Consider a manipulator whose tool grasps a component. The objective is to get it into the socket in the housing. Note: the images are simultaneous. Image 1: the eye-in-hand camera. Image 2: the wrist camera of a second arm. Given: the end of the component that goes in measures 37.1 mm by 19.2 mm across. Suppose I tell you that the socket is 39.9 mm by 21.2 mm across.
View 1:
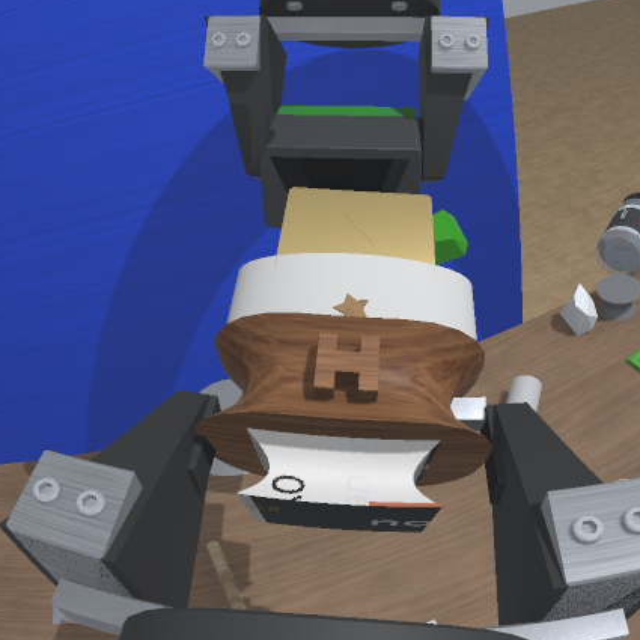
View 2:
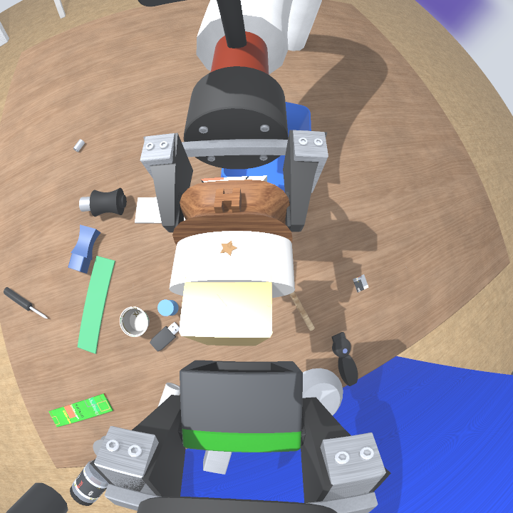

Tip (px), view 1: (359, 214)

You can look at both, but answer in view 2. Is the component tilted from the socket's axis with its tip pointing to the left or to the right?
Left

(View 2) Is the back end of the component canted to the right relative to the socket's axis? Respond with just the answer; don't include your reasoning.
Yes

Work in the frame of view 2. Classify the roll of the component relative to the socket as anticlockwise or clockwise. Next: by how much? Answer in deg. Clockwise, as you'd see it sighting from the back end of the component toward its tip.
3 degrees clockwise
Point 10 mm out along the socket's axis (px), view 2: (242, 343)
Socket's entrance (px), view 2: (242, 366)
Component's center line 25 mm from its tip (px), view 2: (230, 287)
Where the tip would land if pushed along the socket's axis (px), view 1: (361, 195)
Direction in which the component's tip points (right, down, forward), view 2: [-0.01, 0.87, -0.49]
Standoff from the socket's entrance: 10.4 mm

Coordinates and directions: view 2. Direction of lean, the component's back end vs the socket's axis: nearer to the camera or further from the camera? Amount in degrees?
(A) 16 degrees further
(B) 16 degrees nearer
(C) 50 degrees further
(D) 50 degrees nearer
A

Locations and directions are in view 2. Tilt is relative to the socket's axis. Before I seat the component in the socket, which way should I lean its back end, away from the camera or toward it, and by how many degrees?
Toward the camera, by 16 degrees.
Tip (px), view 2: (227, 341)
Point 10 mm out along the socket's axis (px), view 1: (337, 208)
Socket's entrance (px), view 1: (340, 191)
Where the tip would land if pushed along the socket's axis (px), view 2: (227, 365)

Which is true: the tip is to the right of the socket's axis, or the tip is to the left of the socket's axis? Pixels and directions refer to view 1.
Right
